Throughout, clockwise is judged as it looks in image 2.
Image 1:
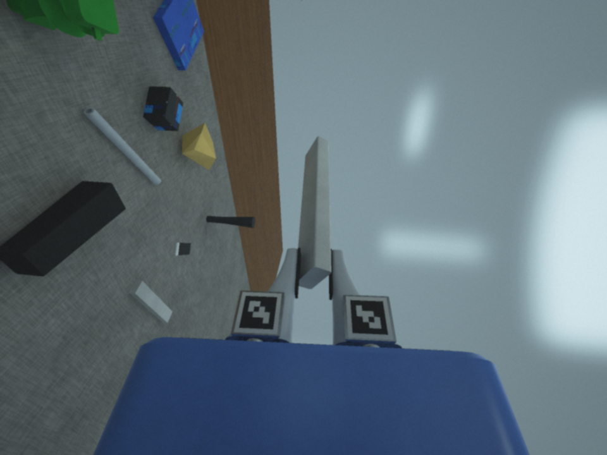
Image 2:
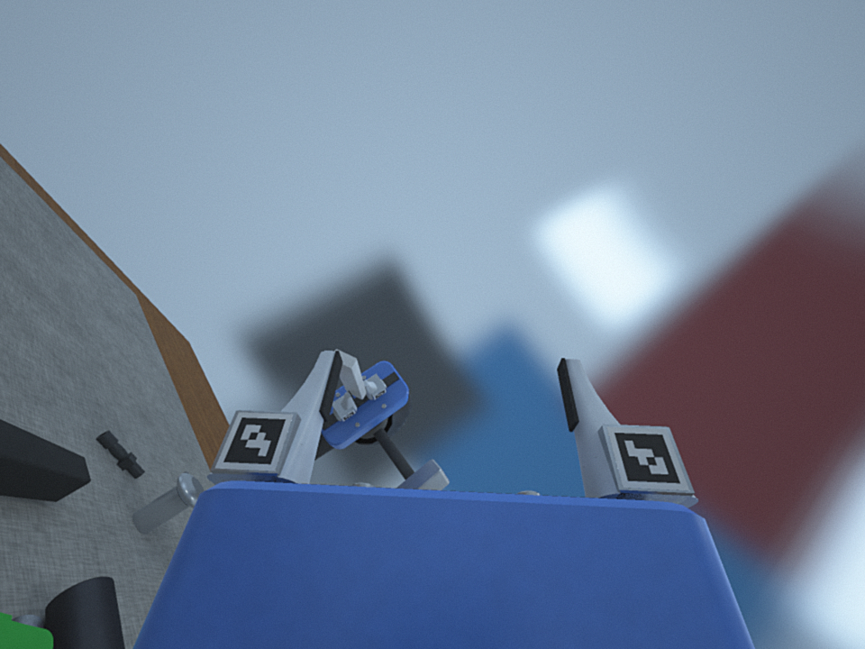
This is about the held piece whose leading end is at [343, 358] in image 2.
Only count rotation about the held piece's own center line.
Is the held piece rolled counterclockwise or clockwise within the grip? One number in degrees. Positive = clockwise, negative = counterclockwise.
-29
